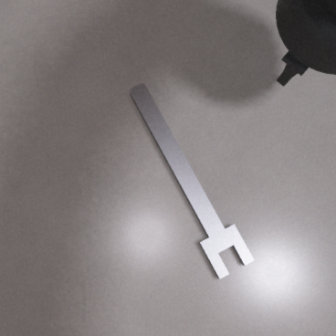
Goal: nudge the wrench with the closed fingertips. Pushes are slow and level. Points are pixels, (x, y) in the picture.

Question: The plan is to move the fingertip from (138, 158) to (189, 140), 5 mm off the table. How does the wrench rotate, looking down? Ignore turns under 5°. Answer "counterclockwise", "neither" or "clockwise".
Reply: clockwise
